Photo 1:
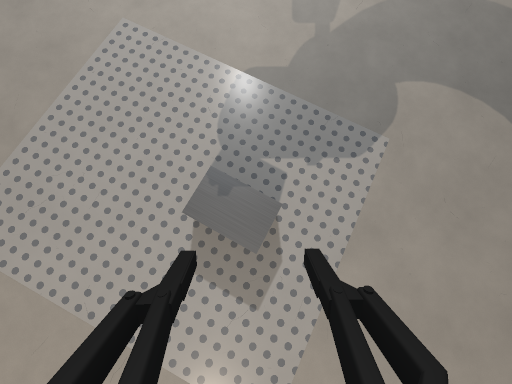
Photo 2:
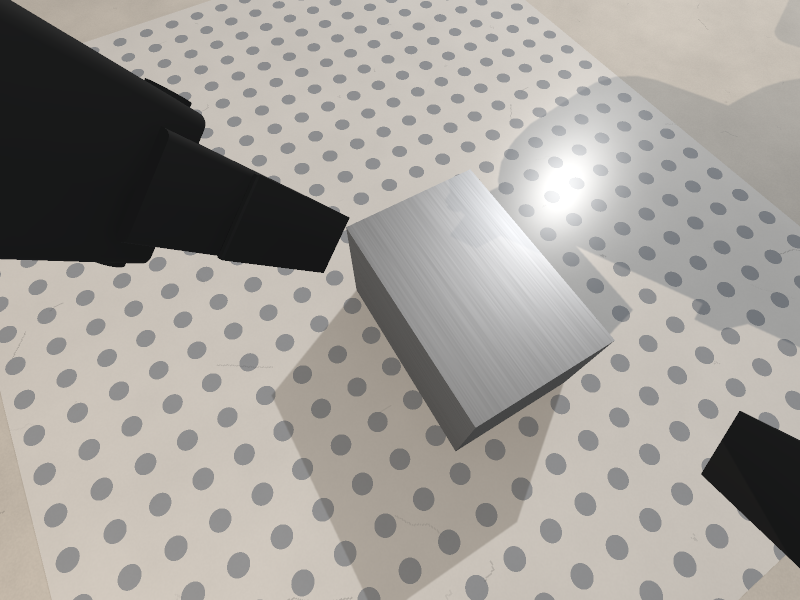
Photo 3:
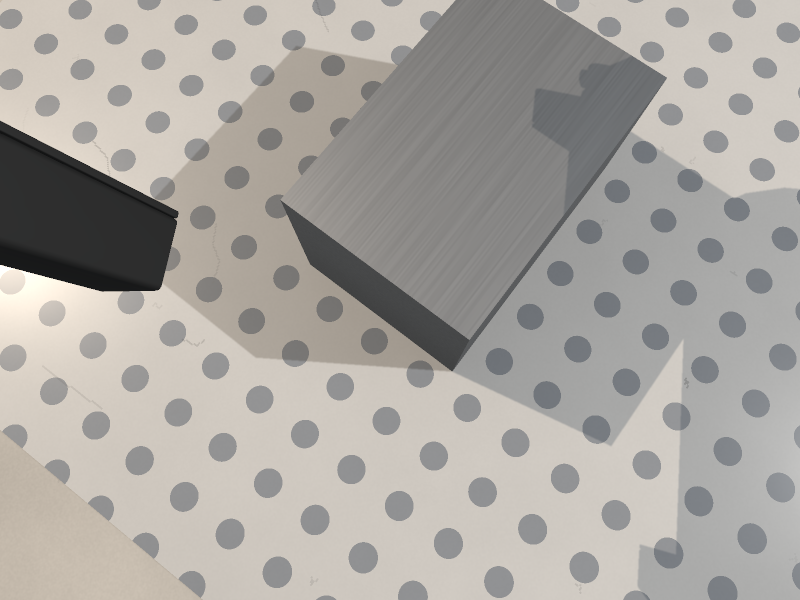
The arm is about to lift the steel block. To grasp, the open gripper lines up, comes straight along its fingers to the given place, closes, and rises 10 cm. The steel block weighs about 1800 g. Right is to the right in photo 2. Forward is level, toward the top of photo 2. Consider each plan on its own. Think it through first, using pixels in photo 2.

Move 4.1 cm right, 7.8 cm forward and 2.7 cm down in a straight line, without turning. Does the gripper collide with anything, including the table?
Path of the gripper's tip: (509, 334) to (597, 129)
Height above the table: 11.6 cm to 8.9 cm
Nothing is in the way.
Answer: No.

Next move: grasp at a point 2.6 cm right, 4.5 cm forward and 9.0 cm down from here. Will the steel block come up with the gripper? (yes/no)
Open fingertips: (432, 273) and (599, 357)
Their height above the table: 2.6 cm
Way in: a finger hits the steel block at (404, 281).
Answer: no
